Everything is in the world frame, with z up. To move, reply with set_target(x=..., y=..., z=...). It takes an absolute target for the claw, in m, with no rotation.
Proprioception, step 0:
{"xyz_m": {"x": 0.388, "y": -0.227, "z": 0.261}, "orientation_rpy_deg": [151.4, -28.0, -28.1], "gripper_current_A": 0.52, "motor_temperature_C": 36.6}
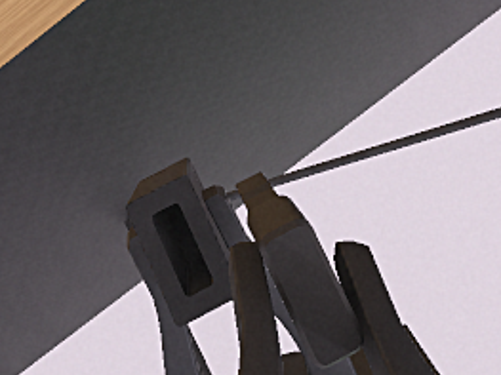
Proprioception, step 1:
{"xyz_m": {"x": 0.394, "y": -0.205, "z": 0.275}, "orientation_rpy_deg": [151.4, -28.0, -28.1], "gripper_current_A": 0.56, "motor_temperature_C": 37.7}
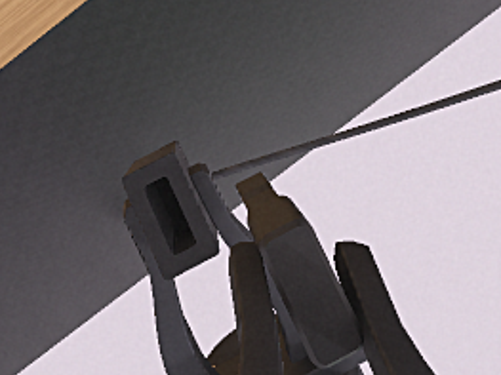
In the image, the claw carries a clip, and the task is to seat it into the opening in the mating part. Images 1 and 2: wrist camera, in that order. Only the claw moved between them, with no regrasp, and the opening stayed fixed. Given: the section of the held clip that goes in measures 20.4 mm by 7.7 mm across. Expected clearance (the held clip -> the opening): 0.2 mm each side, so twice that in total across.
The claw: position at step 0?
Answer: {"x": 0.388, "y": -0.227, "z": 0.261}
